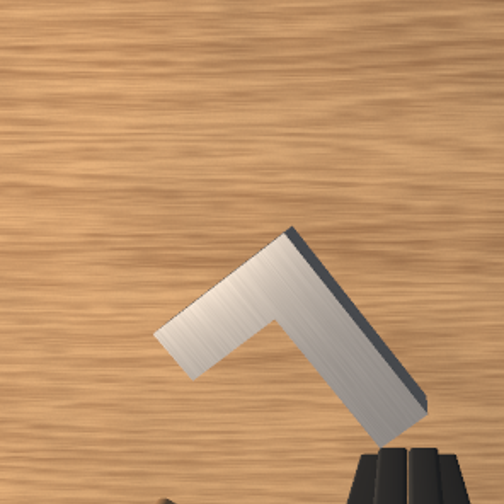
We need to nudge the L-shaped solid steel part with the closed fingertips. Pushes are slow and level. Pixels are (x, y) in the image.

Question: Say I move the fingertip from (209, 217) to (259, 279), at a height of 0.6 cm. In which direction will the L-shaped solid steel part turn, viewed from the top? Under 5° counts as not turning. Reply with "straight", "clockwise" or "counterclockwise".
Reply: straight
